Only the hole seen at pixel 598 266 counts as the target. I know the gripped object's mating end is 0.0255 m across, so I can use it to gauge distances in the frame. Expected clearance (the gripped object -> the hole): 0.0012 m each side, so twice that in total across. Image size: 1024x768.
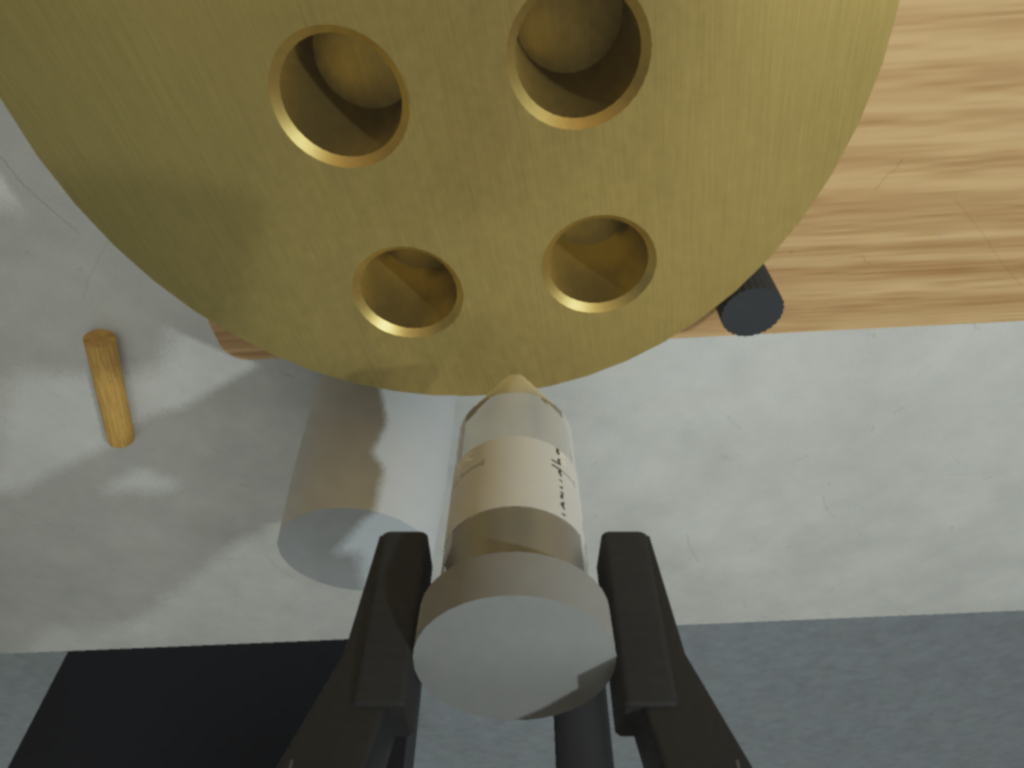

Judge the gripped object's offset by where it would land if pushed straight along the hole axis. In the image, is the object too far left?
Yes
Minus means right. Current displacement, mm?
25 mm
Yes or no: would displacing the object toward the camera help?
Yes
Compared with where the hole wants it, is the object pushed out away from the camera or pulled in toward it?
Pushed out
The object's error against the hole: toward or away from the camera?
Away
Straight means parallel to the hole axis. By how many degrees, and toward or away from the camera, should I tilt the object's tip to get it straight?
11.2 degrees, toward the camera.
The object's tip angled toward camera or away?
away
